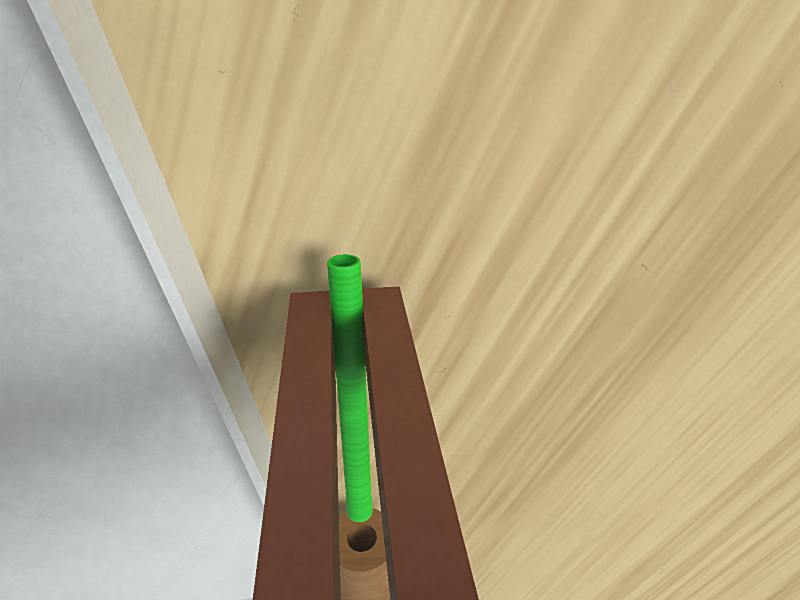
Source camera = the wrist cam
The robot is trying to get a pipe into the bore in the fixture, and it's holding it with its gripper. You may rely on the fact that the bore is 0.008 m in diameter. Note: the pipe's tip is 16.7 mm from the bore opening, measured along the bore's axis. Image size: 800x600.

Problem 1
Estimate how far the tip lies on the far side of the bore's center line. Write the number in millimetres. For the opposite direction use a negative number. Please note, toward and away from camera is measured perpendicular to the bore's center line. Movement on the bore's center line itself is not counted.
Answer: -3.6
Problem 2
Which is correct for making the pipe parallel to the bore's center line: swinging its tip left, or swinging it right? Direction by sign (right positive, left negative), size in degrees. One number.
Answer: 1
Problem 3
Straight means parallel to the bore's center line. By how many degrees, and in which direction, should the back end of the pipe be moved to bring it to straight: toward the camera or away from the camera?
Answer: 5°, toward the camera
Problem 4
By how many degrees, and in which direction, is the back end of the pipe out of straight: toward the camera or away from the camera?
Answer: 5°, away from the camera
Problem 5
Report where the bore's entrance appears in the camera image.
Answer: (361, 537)
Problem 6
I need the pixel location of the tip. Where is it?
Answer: (359, 511)
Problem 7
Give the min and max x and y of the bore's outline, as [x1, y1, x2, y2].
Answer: [346, 524, 376, 551]
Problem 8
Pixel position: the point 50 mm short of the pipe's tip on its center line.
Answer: (348, 339)
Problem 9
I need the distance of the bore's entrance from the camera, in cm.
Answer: 15.6 cm
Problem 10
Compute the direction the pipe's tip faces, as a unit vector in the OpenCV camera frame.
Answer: [0.01, 0.87, 0.49]
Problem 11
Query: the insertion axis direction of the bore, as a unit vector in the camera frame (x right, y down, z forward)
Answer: [0.01, 0.83, 0.56]
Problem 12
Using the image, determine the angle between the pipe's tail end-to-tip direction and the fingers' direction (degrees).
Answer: 90°
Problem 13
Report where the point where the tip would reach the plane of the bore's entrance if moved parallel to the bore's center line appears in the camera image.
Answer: (363, 550)
